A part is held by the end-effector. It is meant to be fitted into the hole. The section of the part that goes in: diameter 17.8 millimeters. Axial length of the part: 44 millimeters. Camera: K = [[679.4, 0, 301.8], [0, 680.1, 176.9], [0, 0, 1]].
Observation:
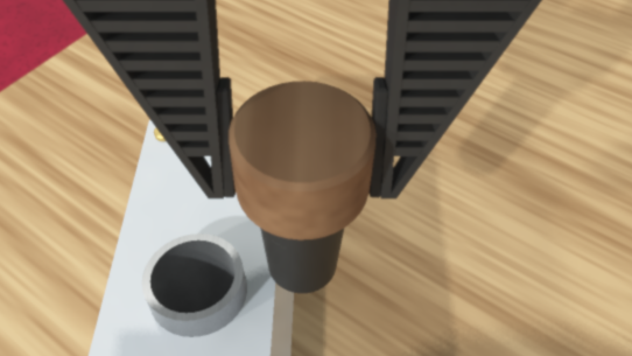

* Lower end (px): [302, 262]
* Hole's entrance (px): [192, 275]
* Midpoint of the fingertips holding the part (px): [302, 190]
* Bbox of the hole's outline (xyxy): [150, 240, 234, 312]
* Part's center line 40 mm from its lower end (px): [302, 144]
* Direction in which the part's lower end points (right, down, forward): [0.00, 0.61, 0.79]
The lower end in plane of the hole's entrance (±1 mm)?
Yes
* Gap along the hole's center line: 0.7 mm
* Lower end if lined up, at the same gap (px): [192, 273]
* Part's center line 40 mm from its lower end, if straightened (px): [289, 137]
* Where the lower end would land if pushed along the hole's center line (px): [302, 264]
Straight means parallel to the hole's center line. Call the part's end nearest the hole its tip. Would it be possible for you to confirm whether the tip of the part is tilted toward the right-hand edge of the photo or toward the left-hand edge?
It is tilted toward the left-hand edge.
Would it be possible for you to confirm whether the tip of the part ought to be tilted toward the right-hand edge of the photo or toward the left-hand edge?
It ought to be tilted toward the right-hand edge.
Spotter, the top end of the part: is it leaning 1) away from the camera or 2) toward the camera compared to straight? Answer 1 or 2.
2
